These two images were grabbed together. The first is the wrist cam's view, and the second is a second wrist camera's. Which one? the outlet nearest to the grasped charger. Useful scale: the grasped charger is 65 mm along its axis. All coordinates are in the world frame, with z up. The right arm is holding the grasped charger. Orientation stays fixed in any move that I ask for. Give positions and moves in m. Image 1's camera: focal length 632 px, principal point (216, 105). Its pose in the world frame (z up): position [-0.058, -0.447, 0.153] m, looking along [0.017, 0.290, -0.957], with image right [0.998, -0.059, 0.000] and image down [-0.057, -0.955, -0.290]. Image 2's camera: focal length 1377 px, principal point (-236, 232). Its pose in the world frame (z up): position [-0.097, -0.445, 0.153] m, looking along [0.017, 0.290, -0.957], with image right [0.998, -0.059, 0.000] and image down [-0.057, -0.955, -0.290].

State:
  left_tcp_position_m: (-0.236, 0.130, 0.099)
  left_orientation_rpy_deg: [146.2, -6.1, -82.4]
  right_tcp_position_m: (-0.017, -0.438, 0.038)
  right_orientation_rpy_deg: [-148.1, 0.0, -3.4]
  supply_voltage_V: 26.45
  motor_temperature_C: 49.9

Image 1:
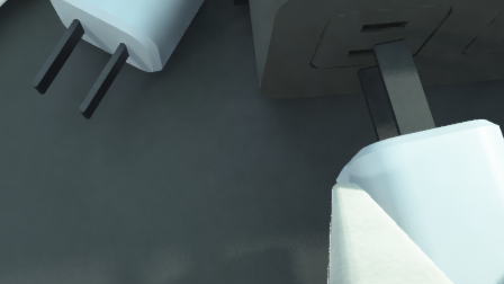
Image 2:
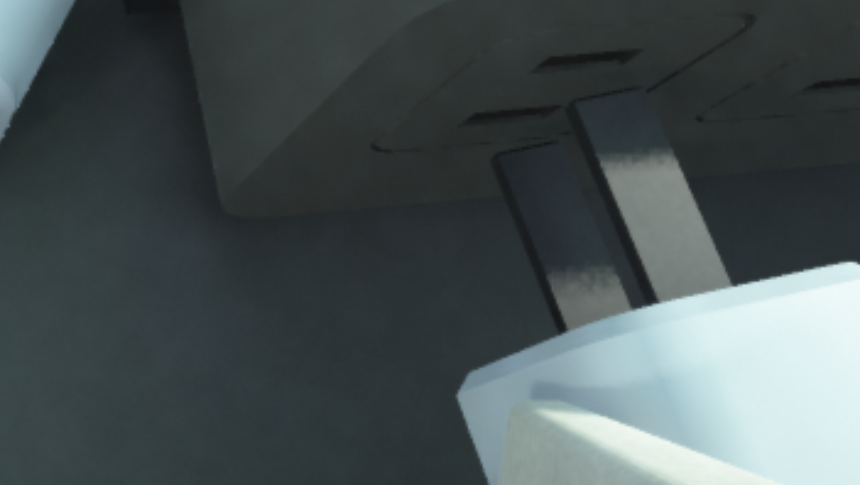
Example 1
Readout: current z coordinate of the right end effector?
0.038

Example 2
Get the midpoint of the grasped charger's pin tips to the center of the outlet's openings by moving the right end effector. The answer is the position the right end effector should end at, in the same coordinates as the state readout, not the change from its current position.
(-0.017, -0.435, 0.037)

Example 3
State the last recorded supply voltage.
26.45 V

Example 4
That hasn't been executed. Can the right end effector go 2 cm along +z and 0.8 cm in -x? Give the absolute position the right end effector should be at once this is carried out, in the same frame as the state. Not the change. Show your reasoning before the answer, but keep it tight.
Now at (-0.017, -0.438, 0.038)
Move by (-0.008, 0.000, 0.020)
x: -0.017 - 0.008 = -0.025
y: -0.438 + 0.000 = -0.438
z: 0.038 + 0.020 = 0.058
Answer: (-0.025, -0.438, 0.058)
